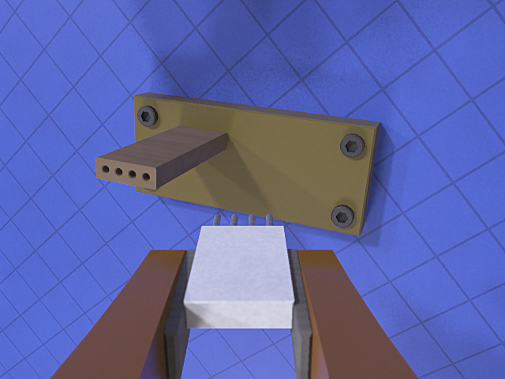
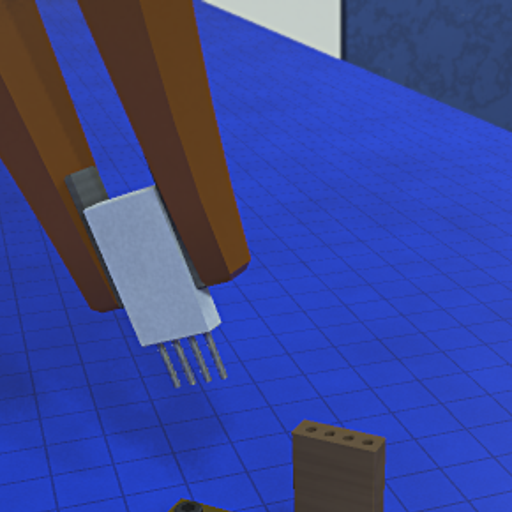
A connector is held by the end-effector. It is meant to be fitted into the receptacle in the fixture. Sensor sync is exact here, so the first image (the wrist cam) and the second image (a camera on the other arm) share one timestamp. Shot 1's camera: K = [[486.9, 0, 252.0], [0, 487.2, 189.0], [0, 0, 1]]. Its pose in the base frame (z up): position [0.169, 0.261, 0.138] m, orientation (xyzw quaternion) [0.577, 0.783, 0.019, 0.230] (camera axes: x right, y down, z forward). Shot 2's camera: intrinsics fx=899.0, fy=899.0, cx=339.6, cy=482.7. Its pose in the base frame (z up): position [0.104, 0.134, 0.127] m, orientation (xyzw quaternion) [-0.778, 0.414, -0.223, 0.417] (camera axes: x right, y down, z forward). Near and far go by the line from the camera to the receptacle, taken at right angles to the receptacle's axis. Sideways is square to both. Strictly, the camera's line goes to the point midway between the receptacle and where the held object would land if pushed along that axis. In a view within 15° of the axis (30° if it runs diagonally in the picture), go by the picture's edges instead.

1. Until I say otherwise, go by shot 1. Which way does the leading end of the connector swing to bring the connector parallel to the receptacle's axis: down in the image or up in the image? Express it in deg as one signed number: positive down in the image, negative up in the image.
13

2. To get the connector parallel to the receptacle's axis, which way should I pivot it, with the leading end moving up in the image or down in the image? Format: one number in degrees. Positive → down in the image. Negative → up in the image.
13

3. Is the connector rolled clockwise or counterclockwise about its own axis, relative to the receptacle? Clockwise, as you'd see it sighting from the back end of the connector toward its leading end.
Counterclockwise

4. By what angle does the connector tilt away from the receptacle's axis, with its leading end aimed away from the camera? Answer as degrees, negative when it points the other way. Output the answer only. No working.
16

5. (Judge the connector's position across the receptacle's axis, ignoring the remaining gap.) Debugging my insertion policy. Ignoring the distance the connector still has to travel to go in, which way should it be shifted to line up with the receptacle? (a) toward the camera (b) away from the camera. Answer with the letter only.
b

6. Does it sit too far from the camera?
No.
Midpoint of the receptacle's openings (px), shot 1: (125, 173)
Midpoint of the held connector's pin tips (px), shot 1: (243, 216)
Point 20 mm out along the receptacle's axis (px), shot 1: (64, 201)
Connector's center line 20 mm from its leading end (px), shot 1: (241, 264)
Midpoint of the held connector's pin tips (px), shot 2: (200, 382)
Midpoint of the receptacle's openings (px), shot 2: (338, 435)
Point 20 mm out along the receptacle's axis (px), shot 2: (338, 326)
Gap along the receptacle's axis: 2.2 mm
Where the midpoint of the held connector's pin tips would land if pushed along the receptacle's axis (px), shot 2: (201, 392)
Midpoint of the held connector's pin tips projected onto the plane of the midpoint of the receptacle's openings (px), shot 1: (247, 213)
